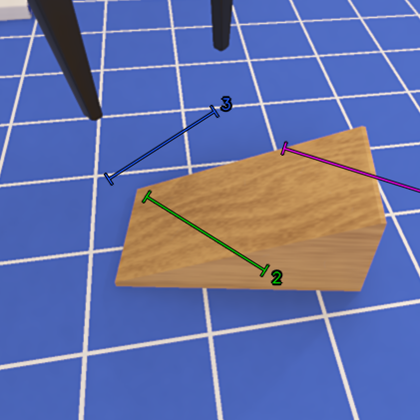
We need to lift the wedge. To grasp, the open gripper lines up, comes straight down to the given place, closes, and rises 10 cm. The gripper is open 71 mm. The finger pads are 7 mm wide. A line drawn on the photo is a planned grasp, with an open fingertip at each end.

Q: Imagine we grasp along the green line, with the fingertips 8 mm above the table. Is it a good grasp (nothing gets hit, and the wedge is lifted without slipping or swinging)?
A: No.
